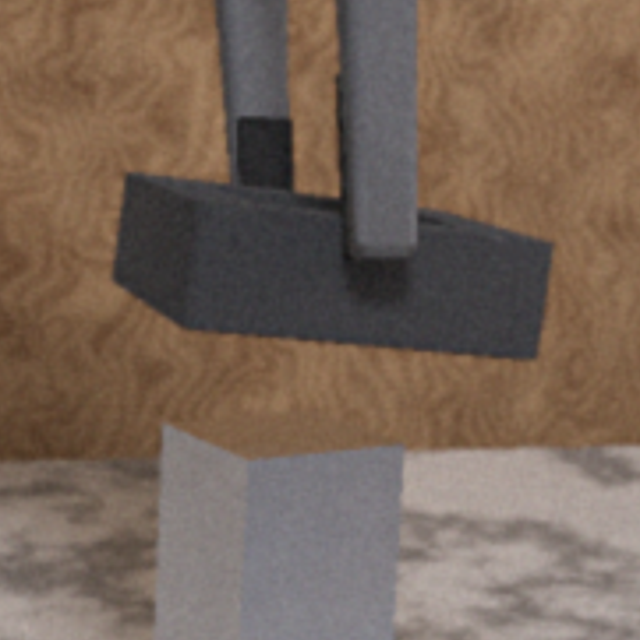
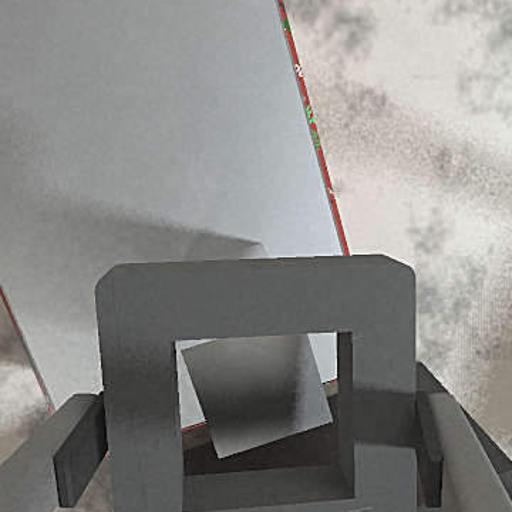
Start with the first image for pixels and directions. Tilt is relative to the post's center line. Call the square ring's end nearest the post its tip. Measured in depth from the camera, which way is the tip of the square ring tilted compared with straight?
Toward the camera
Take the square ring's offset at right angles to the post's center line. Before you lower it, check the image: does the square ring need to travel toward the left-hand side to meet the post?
Yes
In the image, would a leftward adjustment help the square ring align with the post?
Yes
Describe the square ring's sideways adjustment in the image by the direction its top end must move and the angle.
Left, 5°
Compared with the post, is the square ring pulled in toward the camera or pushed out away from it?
Pushed out
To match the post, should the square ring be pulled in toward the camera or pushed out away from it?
Pulled in
